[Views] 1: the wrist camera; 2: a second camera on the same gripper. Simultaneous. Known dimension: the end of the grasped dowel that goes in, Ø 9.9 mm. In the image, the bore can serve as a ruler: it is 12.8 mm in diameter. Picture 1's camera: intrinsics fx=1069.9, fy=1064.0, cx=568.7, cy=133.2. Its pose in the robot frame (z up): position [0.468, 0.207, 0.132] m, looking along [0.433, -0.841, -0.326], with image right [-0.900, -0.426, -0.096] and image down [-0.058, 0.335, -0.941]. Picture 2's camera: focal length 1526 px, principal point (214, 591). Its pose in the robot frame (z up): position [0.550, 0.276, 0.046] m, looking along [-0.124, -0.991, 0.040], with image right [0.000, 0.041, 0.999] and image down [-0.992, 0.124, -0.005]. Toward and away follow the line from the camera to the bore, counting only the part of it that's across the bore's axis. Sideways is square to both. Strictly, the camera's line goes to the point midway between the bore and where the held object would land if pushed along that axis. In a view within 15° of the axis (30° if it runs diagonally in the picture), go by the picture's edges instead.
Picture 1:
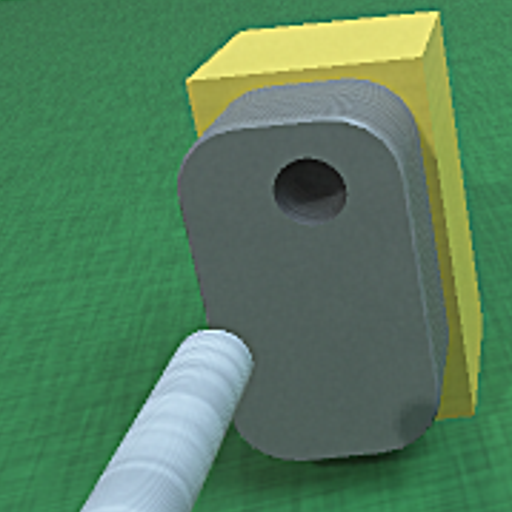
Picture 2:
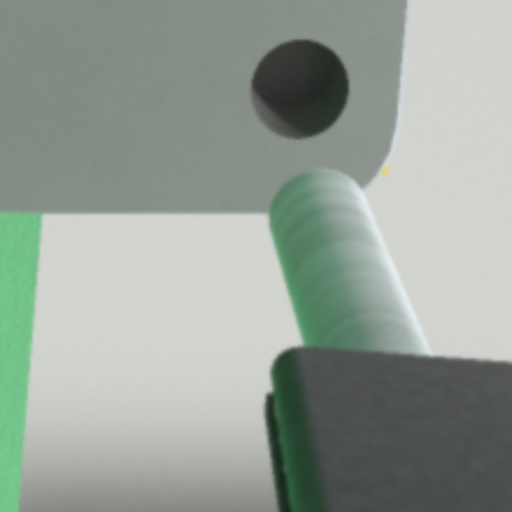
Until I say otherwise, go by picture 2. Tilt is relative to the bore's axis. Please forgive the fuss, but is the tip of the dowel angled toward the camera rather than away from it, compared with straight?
Yes
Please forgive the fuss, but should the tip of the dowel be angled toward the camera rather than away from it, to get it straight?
No
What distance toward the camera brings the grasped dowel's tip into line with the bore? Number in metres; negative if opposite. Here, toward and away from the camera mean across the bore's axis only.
-0.0036
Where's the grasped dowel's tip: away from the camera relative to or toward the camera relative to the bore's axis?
Toward
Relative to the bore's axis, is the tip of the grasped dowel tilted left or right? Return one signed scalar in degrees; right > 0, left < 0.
-2.3
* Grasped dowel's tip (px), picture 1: (213, 364)
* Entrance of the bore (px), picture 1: (310, 192)
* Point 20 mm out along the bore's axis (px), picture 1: (285, 239)
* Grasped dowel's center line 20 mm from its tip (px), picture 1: (170, 447)
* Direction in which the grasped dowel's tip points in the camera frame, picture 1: [-0.08, -0.26, 0.96]
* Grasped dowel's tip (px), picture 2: (317, 216)
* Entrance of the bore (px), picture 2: (299, 90)
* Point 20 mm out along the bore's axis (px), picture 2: (313, 139)
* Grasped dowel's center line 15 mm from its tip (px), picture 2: (341, 282)
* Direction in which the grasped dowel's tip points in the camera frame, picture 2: [-0.09, -0.60, 0.79]
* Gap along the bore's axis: 0.0526 m
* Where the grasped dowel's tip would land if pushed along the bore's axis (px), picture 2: (279, 67)
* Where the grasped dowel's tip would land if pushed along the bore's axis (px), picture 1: (296, 208)
